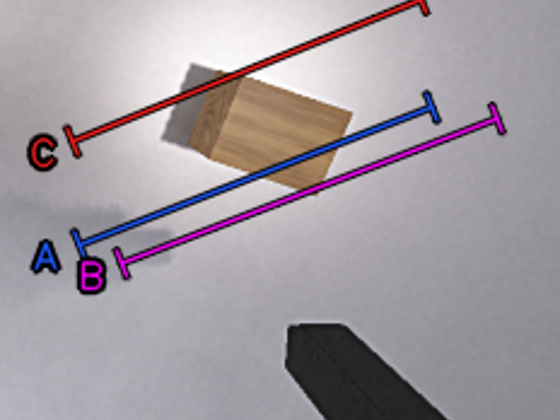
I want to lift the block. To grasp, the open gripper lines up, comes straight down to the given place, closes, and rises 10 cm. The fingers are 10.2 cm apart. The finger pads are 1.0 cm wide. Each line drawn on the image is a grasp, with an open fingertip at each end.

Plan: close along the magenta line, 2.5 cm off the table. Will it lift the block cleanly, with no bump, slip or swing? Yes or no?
No
